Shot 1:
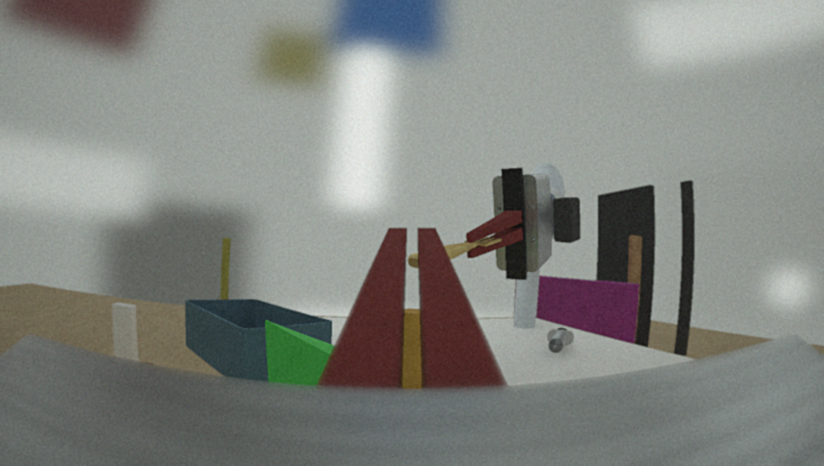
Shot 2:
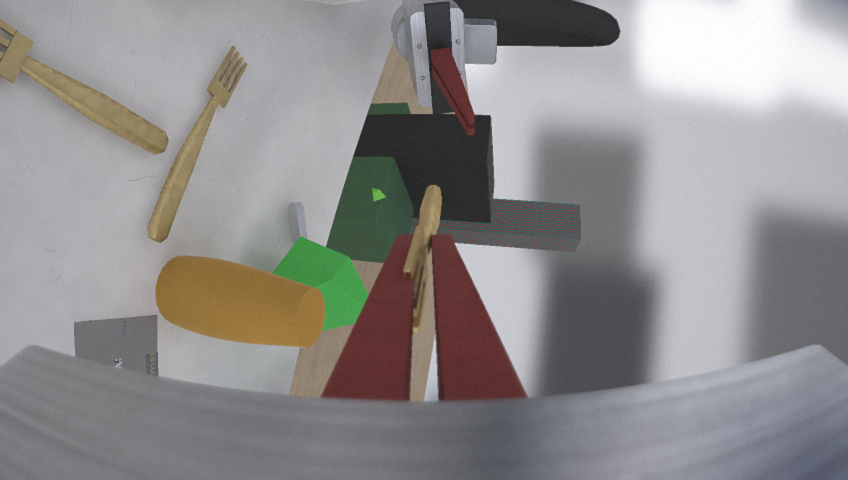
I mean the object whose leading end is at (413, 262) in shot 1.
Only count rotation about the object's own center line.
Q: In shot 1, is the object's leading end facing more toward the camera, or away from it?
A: toward

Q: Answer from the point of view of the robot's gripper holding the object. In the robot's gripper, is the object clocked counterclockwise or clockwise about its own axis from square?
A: counterclockwise

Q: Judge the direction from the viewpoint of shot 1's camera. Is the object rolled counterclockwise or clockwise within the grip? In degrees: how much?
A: clockwise, 7°

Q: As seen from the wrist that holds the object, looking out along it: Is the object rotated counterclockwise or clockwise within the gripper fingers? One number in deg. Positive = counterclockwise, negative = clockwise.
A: 7
